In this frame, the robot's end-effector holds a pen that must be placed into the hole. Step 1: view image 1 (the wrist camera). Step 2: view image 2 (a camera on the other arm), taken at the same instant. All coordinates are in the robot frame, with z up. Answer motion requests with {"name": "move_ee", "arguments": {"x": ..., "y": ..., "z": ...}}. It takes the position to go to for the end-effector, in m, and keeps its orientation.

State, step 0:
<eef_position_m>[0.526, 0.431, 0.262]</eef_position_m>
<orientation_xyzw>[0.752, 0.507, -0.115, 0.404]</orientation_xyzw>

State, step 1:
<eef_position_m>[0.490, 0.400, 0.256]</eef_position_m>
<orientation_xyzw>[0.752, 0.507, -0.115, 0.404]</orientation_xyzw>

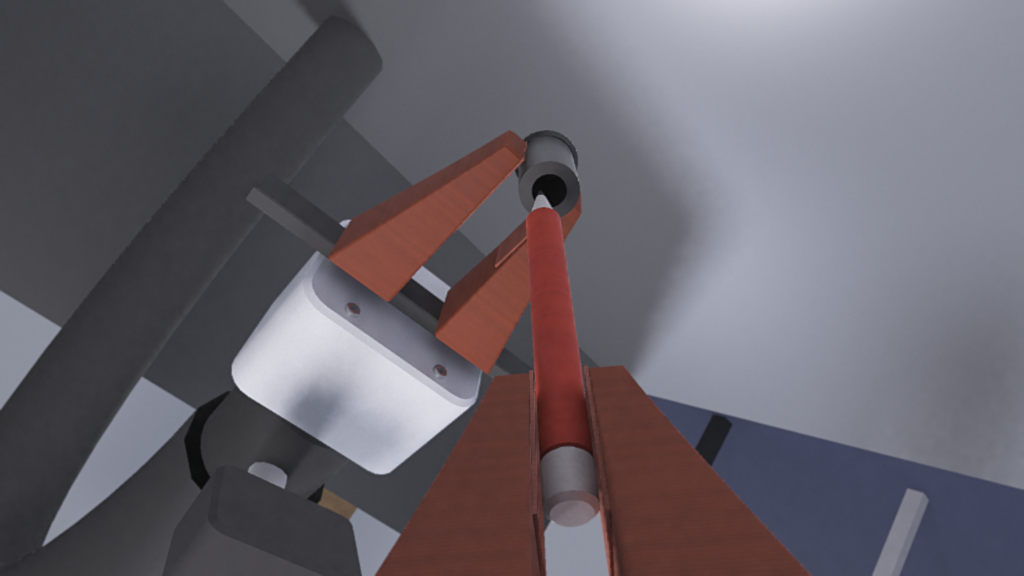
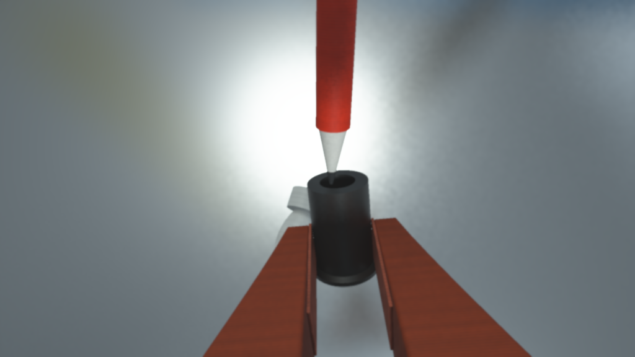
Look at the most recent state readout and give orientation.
[0.752, 0.507, -0.115, 0.404]
